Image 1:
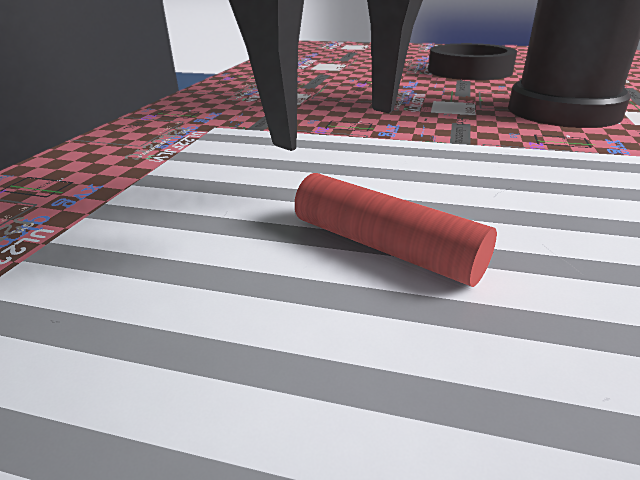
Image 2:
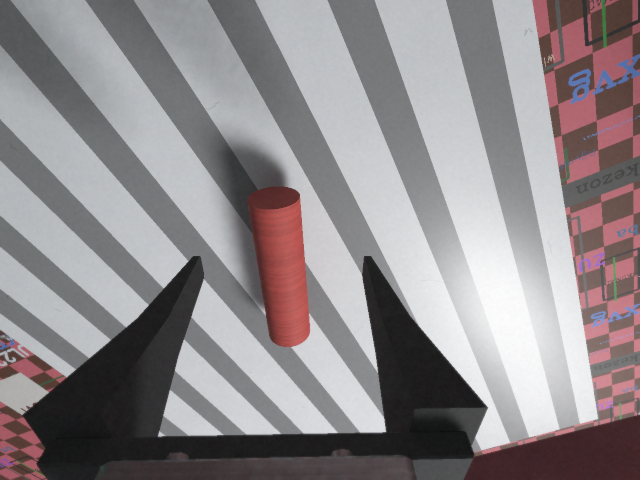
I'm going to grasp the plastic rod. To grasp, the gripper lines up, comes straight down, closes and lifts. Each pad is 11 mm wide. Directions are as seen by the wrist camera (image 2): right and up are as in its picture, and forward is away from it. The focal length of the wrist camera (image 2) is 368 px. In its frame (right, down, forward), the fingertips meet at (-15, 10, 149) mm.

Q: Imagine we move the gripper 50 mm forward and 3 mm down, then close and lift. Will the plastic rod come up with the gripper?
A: Yes.

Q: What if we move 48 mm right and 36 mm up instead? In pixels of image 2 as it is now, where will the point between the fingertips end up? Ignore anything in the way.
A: (402, 177)

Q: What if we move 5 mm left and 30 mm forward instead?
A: (279, 261)

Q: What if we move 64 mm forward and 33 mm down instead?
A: (294, 314)
